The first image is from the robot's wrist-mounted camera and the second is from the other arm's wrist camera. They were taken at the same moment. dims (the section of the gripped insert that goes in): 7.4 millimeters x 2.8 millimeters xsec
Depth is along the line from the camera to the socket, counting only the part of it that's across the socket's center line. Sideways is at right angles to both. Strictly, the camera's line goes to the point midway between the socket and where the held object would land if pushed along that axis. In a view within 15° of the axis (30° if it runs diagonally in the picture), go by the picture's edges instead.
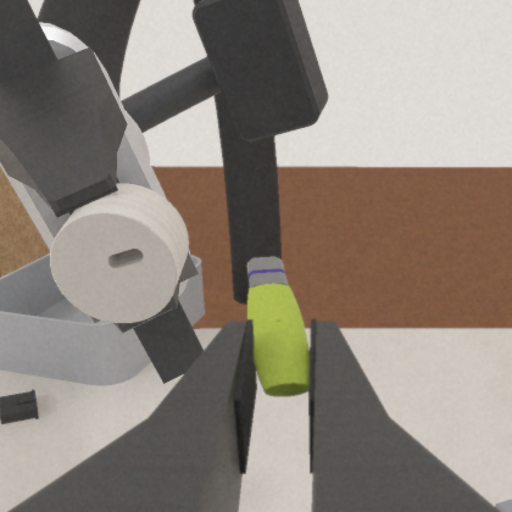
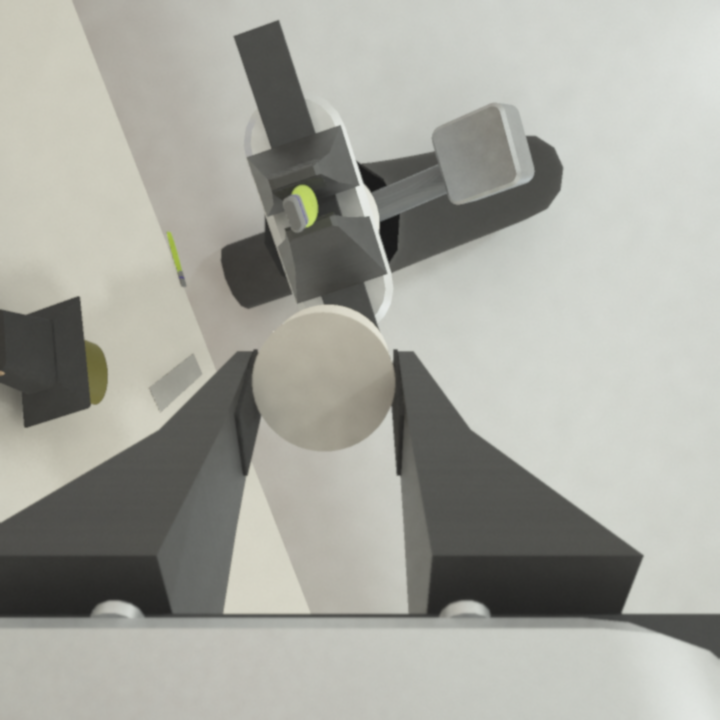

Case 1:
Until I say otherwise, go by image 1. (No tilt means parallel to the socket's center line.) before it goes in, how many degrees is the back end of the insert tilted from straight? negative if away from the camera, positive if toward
+6°
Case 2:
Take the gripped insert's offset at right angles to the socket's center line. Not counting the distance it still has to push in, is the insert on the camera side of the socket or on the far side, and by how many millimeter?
On the camera side, 10.8 mm.
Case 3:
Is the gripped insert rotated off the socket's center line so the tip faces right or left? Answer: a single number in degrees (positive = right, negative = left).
-7
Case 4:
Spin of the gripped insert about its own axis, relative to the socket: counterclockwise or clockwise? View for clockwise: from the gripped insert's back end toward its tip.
clockwise
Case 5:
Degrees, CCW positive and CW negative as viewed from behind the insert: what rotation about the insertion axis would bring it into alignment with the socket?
18°
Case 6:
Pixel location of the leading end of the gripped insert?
[264, 262]
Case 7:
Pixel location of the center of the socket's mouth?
[125, 258]
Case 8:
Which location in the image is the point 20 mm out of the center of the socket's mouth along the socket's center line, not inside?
[100, 307]
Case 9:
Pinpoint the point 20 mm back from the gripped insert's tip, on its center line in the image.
[272, 306]
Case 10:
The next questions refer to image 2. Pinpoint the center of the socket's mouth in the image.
[336, 350]
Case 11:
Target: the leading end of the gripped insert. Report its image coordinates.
[292, 215]
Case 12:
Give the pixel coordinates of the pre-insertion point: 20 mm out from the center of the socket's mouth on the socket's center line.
[339, 337]
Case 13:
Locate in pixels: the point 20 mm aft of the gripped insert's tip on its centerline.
[302, 207]
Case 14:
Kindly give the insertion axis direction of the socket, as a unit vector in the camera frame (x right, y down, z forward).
[0.00, 0.18, -0.98]
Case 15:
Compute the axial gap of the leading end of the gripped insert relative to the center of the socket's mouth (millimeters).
2.0
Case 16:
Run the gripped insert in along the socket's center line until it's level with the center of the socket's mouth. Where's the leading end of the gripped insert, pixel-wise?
[291, 215]
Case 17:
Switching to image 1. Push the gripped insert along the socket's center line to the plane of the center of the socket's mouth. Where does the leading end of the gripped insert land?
[265, 258]
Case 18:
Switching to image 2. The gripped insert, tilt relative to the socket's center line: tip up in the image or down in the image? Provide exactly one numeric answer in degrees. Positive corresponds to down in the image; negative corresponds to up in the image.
9
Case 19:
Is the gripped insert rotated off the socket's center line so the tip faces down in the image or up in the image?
down
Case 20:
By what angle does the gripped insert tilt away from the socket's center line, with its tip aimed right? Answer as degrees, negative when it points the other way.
0
